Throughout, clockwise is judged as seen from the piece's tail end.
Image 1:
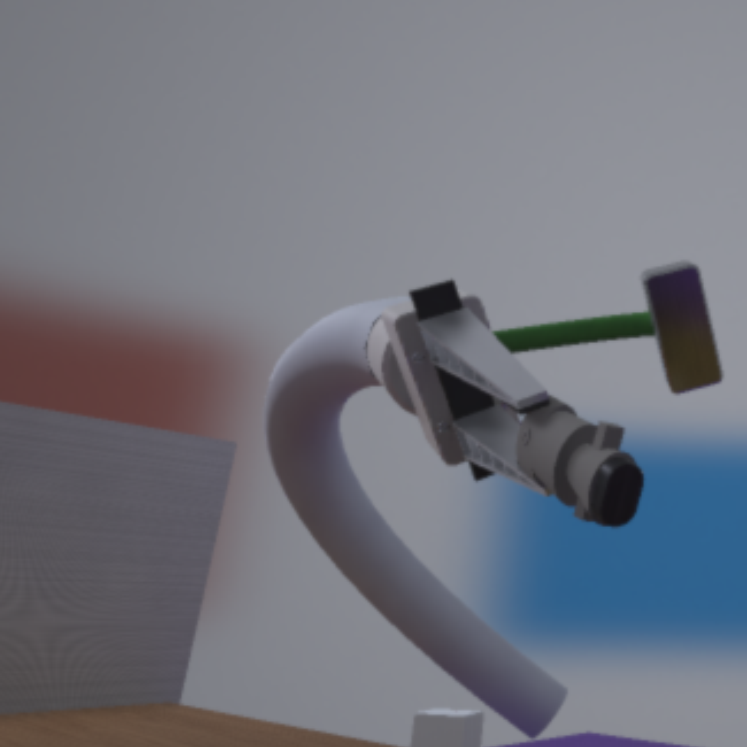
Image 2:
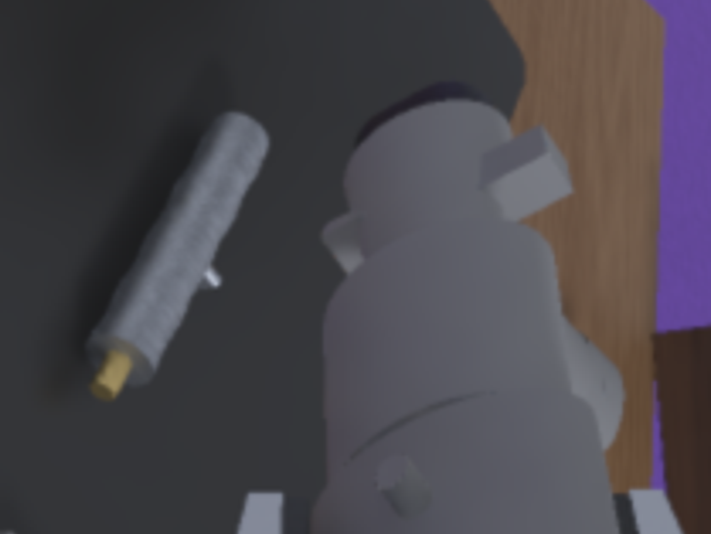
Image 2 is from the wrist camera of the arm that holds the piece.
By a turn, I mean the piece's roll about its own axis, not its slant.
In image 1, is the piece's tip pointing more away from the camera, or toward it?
toward
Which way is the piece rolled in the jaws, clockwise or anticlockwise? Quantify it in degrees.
anticlockwise, 32 degrees
